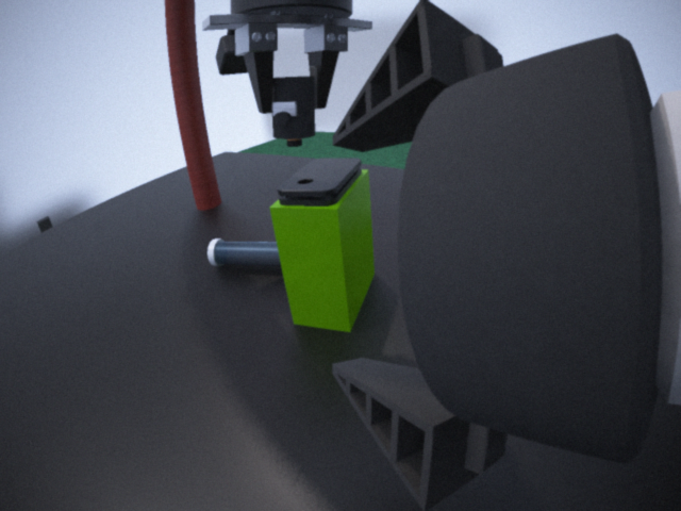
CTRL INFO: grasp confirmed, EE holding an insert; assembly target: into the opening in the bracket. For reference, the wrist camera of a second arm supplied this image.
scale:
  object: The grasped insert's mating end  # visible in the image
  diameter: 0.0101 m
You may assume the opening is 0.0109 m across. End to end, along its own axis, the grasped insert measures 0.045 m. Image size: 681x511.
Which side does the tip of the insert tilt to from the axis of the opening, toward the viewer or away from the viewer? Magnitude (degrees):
Toward, 1°
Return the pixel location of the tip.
[294, 145]
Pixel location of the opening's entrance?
[305, 181]
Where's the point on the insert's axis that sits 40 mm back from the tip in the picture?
[292, 84]
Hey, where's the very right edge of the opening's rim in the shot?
[313, 180]
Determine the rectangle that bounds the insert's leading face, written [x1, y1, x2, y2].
[287, 144, 301, 147]
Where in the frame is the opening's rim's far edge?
[304, 178]
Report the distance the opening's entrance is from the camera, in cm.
24.4 cm
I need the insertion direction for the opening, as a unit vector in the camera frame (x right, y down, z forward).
[0.09, 0.85, 0.51]
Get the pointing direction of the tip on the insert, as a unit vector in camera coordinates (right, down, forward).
[0.00, 0.87, 0.49]
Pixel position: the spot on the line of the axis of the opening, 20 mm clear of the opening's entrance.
[301, 152]
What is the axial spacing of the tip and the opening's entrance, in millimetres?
25.0 mm
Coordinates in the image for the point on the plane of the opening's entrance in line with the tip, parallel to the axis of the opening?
[299, 181]
